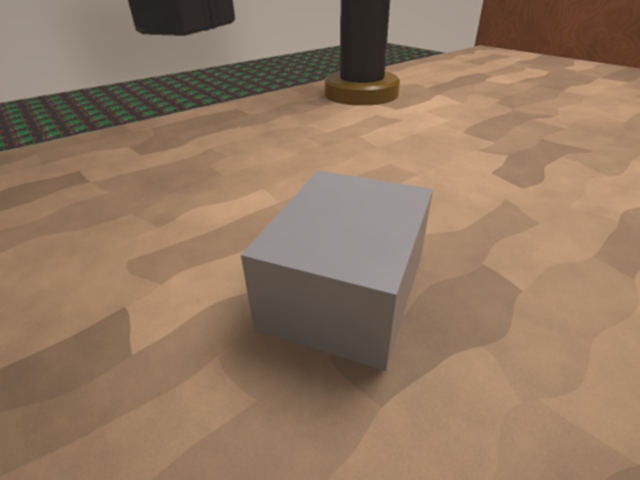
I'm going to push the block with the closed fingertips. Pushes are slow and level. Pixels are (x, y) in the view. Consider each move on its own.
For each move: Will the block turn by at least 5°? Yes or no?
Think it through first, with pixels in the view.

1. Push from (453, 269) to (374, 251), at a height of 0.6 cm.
Center of mass: (347, 256)
Looking along the push, its line passes 2.7 cm right of the center of mass.
Pushing on the right turns it counterclockwise.
Answer: Yes

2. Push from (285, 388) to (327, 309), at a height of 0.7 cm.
Center of mass: (347, 256)
Looking along the push, its line passes 0.1 cm left of the center of mass.
That leaves almost no lever to turn it.
Answer: No

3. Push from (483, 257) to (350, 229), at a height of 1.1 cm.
Center of mass: (347, 256)
Looking along the push, its line passes 3.6 cm right of the center of mass.
Pushing on the right turns it counterclockwise.
Answer: Yes

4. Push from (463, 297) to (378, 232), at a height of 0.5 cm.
Center of mass: (347, 256)
Looking along the push, its line passes 4.0 cm right of the center of mass.
Pushing on the right turns it counterclockwise.
Answer: Yes

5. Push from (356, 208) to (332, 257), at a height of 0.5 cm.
Center of mass: (347, 256)
Looking along the push, its line passes 1.2 cm right of the center of mass.
Pushing on the right turns it counterclockwise.
Answer: Yes
